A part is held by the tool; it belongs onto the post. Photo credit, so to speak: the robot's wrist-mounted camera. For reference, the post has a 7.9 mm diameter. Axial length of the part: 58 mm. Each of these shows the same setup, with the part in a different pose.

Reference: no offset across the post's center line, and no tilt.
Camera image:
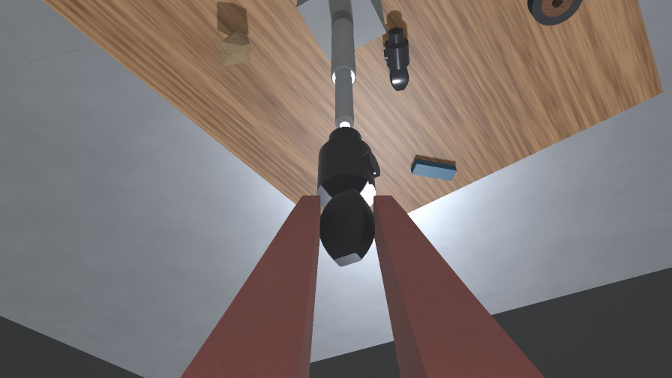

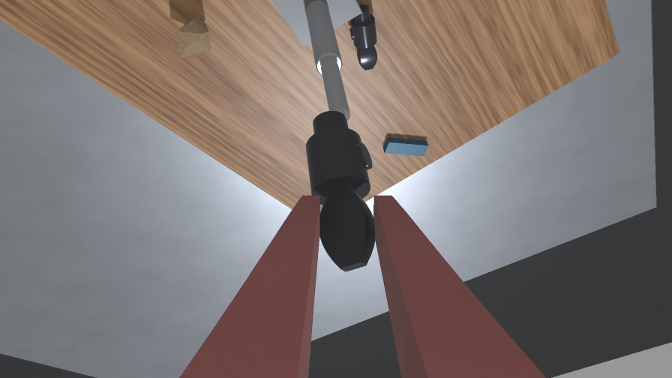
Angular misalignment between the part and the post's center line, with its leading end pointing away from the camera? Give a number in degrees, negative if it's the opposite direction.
-12
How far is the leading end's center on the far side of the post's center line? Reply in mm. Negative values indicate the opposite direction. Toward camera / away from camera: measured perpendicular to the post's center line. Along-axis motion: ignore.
-2.3
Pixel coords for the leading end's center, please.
(329, 121)
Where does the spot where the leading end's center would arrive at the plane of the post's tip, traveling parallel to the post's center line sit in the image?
(328, 116)

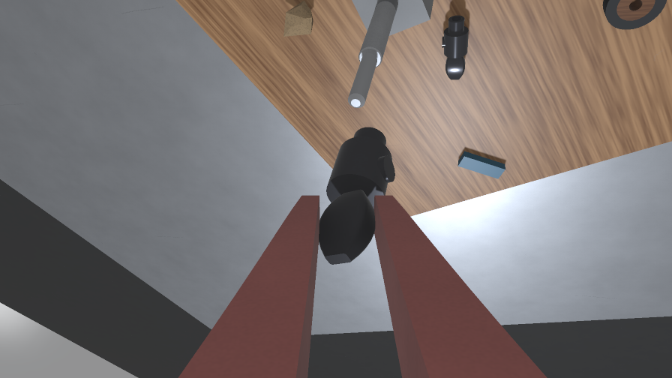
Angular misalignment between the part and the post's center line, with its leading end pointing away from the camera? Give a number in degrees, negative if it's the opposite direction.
2
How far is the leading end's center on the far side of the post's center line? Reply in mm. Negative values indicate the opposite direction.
-4.3
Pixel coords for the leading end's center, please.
(369, 139)
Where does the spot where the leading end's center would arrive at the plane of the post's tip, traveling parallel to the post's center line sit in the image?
(379, 101)

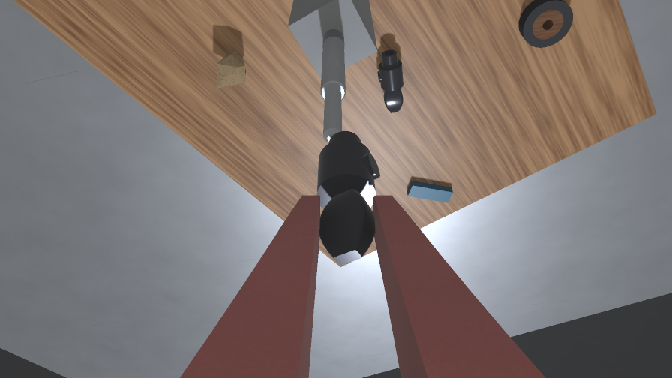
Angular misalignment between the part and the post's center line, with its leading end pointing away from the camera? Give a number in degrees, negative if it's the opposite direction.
0
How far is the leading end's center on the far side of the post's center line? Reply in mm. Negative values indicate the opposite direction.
0.1
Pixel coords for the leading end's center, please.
(344, 144)
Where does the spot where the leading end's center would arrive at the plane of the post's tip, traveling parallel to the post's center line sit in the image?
(344, 138)

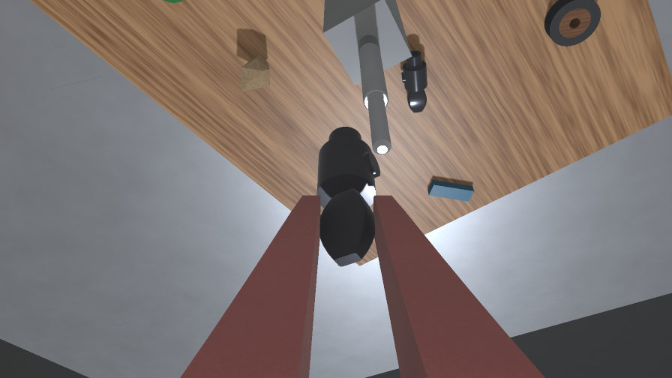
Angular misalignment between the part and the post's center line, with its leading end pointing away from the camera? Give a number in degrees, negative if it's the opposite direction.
-3
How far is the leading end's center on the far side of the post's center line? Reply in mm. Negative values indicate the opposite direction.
-7.6
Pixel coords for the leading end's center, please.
(345, 139)
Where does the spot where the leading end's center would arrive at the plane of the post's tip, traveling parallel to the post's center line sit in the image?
(345, 138)

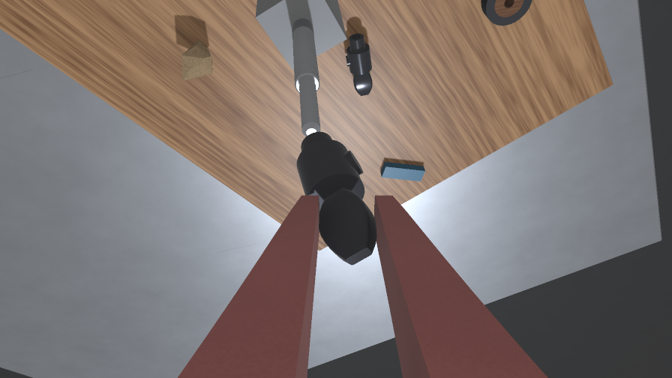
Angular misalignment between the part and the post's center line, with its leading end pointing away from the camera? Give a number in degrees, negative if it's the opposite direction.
1
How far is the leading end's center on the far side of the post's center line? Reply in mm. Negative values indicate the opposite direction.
0.0
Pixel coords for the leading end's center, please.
(316, 145)
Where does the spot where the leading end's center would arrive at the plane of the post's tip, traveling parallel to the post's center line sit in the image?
(315, 132)

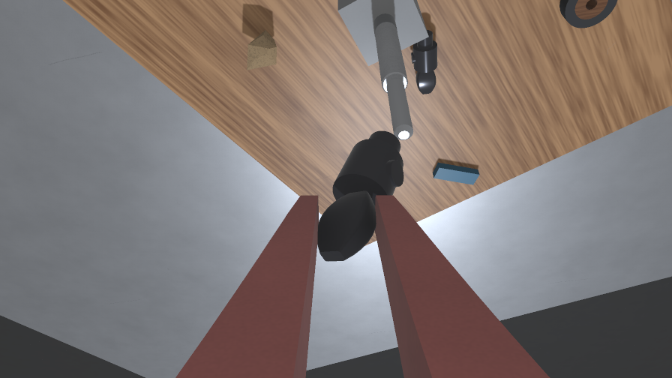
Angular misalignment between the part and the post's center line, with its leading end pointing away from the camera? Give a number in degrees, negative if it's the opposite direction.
5
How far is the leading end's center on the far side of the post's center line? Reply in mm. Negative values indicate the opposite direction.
0.4
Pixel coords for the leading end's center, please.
(384, 144)
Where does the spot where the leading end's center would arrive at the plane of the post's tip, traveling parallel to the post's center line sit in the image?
(384, 139)

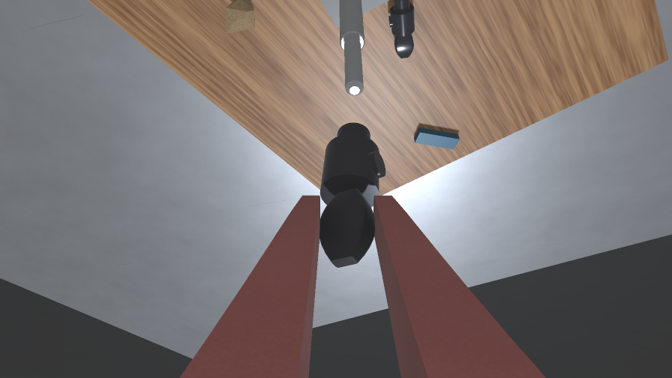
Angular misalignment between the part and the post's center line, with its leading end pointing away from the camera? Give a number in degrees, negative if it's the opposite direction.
1
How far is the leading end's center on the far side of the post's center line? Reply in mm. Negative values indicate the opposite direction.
4.2
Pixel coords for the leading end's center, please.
(353, 134)
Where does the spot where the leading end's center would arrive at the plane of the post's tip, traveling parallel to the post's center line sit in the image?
(352, 98)
